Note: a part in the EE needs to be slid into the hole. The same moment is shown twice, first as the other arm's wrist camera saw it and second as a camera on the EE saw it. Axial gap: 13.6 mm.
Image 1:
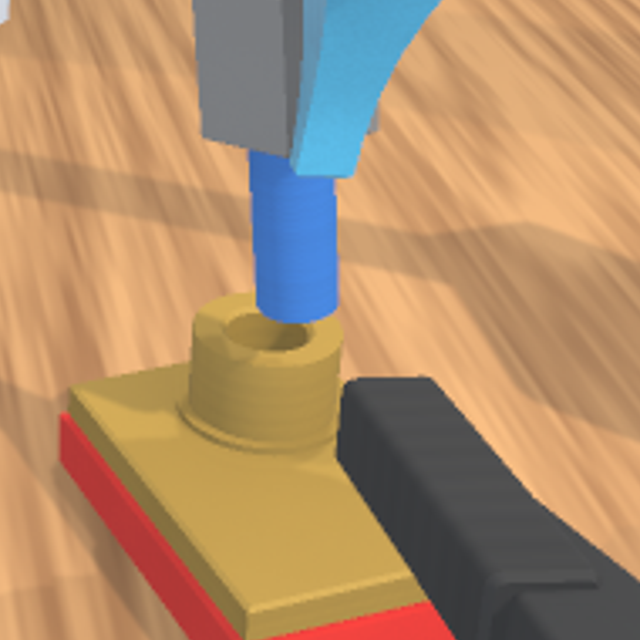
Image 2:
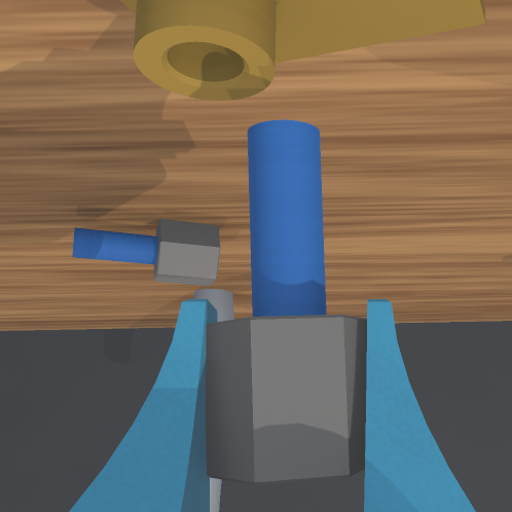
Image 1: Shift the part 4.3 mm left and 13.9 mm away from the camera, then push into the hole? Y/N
No. Tilt the part's rear end 6° right and 3° away from the camera, pivoting on its leading end. Then make that move, and guide it straight in.
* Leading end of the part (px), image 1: (297, 301)
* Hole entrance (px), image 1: (267, 328)
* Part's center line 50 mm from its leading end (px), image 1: (285, 15)
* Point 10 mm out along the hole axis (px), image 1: (271, 277)
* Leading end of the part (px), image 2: (283, 132)
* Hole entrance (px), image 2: (205, 66)
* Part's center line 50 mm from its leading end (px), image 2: (292, 415)
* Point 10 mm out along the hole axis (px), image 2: (203, 116)
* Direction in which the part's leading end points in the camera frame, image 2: [-0.04, -1.00, 0.09]
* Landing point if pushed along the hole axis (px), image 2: (284, 63)
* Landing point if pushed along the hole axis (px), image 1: (290, 373)

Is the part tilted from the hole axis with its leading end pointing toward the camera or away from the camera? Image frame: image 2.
Toward

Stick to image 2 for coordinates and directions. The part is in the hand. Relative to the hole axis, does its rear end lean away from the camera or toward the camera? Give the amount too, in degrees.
Away, 7°
